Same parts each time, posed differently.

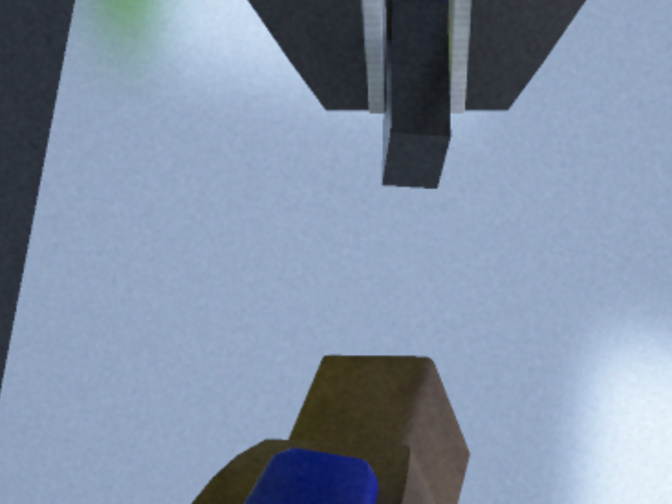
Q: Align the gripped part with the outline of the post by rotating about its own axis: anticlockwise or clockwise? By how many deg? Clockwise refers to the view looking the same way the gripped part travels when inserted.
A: 25 degrees clockwise

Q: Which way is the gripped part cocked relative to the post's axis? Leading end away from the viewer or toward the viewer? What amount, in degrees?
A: 16 degrees away

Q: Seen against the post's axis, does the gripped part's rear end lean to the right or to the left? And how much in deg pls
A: 15 degrees left

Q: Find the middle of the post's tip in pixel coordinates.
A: (415, 162)

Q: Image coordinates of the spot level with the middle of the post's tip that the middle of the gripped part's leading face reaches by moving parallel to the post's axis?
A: (400, 156)

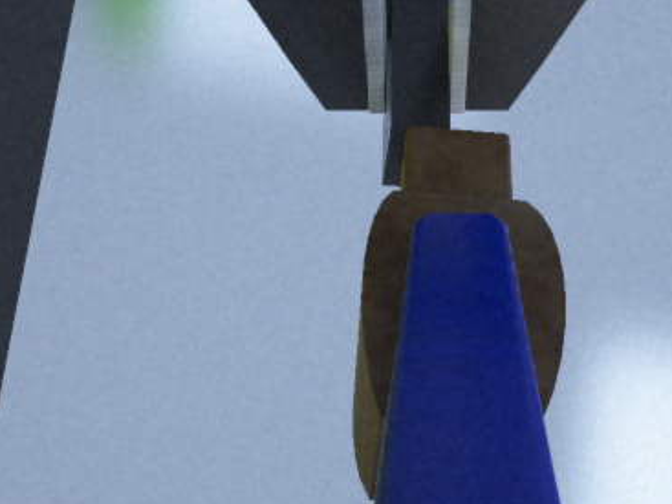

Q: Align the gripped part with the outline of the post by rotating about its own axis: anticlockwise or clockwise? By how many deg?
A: 2 degrees clockwise

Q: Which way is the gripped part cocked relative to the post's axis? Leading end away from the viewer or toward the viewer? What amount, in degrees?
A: 8 degrees away

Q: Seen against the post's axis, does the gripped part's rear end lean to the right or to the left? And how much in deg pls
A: 2 degrees left

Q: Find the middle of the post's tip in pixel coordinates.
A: (415, 162)

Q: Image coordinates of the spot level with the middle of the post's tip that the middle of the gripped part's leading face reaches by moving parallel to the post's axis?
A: (450, 163)

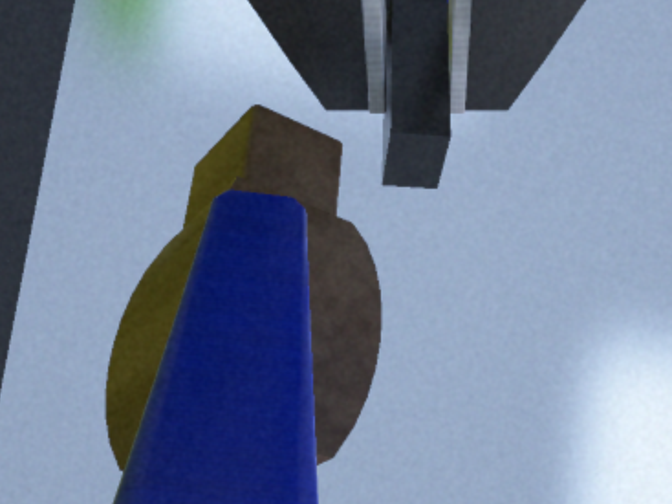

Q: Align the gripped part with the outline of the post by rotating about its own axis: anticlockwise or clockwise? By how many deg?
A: 30 degrees anticlockwise

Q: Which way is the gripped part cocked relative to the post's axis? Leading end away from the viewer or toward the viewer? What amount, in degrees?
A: 1 degree away

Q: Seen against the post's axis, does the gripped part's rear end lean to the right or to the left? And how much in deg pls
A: 2 degrees left

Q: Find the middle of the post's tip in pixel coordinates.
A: (415, 162)

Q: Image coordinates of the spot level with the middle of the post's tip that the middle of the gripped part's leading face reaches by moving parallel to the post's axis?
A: (267, 151)

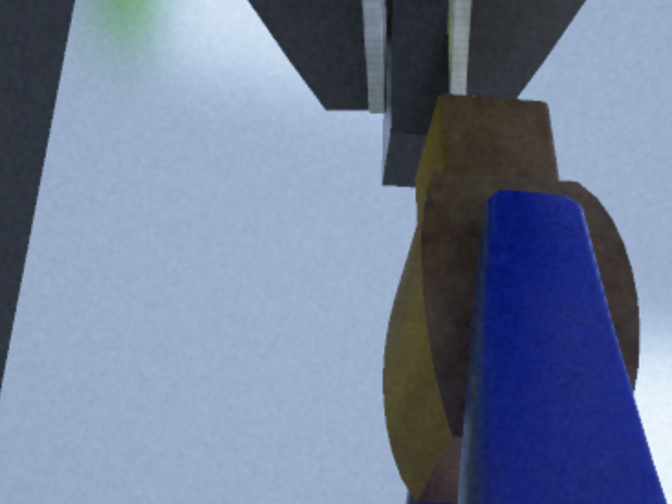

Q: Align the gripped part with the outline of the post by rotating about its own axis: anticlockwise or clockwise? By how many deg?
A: 2 degrees anticlockwise

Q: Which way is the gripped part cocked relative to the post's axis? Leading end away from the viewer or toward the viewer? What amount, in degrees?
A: 2 degrees away

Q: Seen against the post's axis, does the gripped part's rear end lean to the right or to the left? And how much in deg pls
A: 2 degrees right

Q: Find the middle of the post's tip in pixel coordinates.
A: (415, 162)

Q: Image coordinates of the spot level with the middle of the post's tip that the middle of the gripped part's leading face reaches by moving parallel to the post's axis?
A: (477, 119)

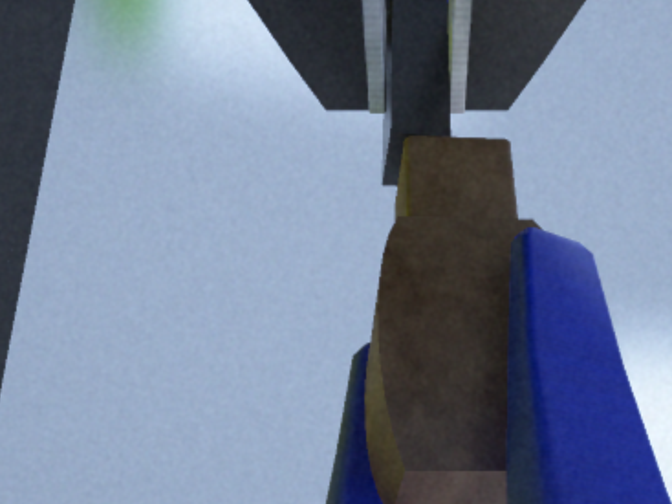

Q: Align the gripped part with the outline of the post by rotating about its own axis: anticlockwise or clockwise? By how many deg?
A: 1 degree clockwise

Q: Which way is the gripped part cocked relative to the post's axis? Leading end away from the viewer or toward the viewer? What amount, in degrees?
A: 1 degree toward

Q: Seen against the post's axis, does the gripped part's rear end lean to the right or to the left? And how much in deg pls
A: 2 degrees right

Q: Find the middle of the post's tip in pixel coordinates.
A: (415, 162)

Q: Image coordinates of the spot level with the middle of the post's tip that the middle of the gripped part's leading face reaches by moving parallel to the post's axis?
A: (448, 155)
